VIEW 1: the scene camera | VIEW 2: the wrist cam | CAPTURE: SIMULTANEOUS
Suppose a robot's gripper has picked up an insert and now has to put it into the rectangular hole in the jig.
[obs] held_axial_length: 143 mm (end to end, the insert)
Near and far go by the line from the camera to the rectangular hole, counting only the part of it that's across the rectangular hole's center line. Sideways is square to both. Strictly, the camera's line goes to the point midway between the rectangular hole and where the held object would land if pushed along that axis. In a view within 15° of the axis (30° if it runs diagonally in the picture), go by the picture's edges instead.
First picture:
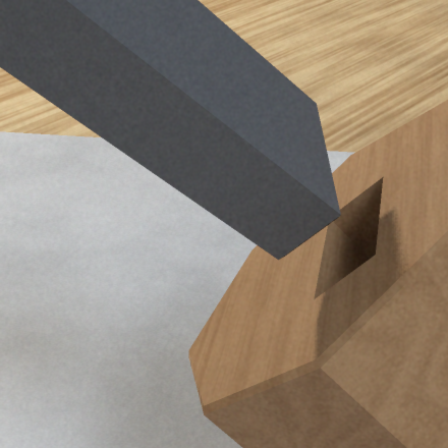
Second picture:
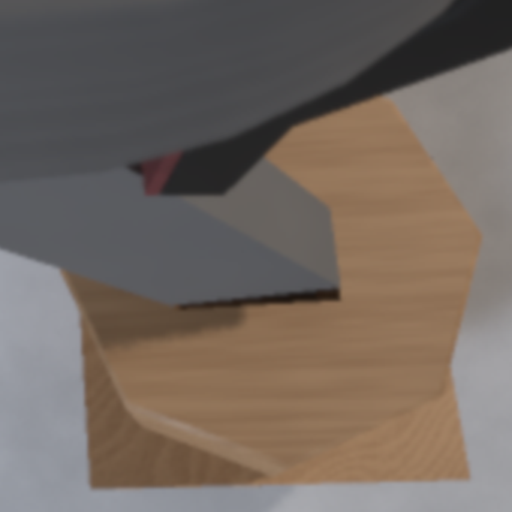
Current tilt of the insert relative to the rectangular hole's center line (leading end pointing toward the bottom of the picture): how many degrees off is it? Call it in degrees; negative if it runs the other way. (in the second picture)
-1

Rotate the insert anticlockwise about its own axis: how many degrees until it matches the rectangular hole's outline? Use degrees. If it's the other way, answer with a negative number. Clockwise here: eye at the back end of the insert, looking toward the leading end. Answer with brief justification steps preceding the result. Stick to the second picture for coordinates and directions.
Across its leading end, its midline runs from (246, 225) to (253, 292)
Matched to the rectangular hole, that would run from (245, 225) to (253, 292)
So it's rolled about 0°
So: 0

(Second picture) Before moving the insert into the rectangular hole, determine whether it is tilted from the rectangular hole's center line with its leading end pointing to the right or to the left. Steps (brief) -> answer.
Leading end at (249, 258)
50 mm back along its center line: (170, 218)
If it were straight, that would be at (257, 204)
The difference has a component of 88.0 px to the left
At about 5.25 px/mm, that's 88.0 / 5.25 = 16.8 mm
Its back end leans asin(16.8 / 50) = 20° that way, so its leading end points to the right
So: Right

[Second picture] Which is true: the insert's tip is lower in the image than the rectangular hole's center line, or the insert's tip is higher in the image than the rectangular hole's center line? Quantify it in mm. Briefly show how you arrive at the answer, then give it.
Leading end at (249, 258), rectangular hole at (251, 268)
Gap along the axis ≈ 18.0 mm
Pushed straight in, it lands at (247, 273)
Its miss has a component of 4.7 px toward the bottom of the picture
Scale that way ≈ 3.99 px/mm
Offset = 4.7 / 3.99 = 1.2 mm
So: Lower, 1.2 mm
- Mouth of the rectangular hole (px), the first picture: (350, 234)
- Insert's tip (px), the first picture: (301, 180)
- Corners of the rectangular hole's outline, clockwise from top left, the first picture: (329, 217), (383, 176), (375, 254), (313, 299)
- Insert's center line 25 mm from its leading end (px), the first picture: (223, 119)
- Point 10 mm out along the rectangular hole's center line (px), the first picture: (322, 205)
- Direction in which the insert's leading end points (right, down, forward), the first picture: [0.55, 0.47, 0.69]
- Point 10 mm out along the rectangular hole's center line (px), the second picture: (252, 260)
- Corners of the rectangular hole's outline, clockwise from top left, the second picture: (166, 238), (330, 227), (341, 300), (172, 310)
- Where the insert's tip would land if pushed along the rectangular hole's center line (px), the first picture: (353, 234)

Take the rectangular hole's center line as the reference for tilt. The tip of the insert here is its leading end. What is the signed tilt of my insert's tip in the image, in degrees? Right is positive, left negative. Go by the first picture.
6°

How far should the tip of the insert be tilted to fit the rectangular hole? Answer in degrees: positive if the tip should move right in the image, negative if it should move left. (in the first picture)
-6°

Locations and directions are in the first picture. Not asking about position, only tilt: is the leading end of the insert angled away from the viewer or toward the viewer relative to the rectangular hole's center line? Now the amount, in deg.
Away, 19°

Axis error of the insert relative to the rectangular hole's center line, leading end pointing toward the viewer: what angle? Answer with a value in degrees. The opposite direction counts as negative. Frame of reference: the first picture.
-19
